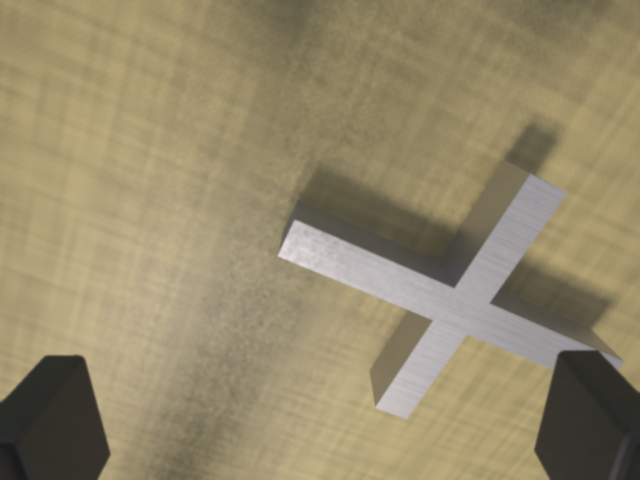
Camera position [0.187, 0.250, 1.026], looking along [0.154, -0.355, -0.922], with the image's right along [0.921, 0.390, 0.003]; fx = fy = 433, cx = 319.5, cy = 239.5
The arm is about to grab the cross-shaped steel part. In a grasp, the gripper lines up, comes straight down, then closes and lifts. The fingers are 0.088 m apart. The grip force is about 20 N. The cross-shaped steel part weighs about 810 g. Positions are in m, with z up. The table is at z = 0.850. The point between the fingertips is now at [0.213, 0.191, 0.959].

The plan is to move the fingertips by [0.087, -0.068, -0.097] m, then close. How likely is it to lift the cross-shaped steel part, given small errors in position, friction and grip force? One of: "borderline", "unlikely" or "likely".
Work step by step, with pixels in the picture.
Open fingertips: [339, 412] and [518, 410]
Their height above the table: 0.012 m
Way in: clear.
The fingers overlap it by 0.012 m from their tips.
They meet a corner or a slope.
That's too steep for friction to hold.
Answer: unlikely
